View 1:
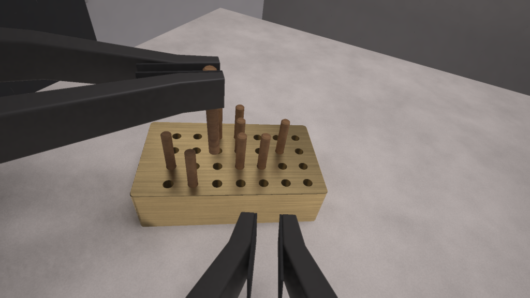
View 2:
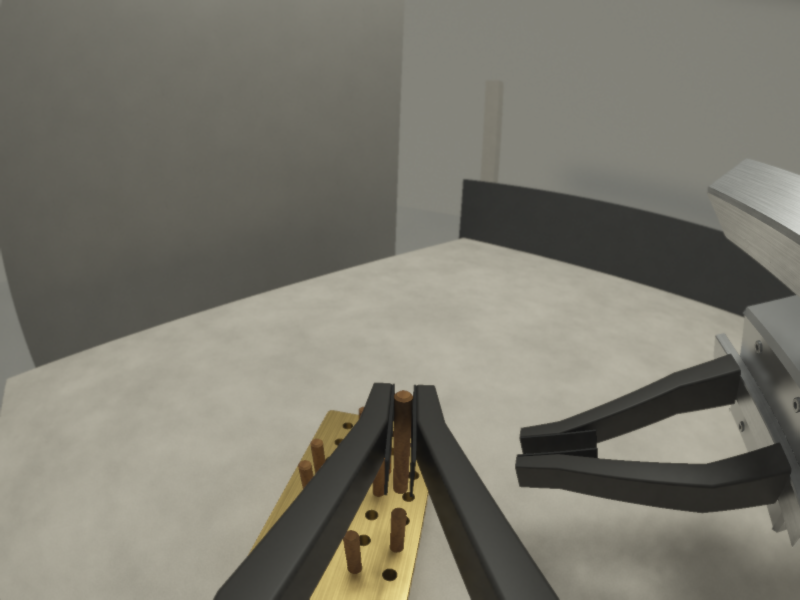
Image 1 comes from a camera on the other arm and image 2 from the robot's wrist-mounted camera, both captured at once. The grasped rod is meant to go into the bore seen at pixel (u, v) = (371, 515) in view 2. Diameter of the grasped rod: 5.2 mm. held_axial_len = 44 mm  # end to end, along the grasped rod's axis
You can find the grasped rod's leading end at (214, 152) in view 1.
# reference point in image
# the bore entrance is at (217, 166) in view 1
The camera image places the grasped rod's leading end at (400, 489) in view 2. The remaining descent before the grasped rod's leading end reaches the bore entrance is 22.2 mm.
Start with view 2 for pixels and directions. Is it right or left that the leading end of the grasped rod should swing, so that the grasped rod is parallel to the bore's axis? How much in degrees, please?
1° left

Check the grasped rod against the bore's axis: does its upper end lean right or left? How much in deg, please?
1° left

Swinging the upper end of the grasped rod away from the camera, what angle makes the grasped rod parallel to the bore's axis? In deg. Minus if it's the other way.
2

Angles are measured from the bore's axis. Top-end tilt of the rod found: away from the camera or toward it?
The top end is tilted 2° toward the camera.

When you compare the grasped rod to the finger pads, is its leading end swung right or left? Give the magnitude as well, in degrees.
1° right

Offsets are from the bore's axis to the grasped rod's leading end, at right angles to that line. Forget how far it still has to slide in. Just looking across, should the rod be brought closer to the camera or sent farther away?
farther away

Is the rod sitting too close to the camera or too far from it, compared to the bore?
Too close

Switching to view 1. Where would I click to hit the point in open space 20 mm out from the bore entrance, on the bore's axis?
(217, 140)

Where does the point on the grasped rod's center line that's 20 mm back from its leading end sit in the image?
(212, 119)

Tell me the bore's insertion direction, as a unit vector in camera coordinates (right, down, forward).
[-0.12, 0.72, 0.69]

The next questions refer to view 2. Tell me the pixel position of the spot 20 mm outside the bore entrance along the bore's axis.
(370, 485)

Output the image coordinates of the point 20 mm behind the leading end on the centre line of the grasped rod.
(401, 452)

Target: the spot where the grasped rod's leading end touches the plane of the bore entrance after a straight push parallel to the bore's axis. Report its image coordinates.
(398, 522)

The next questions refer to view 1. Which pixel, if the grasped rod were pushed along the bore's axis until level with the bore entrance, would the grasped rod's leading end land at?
(214, 181)

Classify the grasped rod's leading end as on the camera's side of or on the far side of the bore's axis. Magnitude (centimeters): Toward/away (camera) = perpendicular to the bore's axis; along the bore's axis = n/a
1.10 cm to the camera's side

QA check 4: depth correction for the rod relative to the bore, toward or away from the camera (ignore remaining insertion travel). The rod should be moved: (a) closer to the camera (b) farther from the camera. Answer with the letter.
b
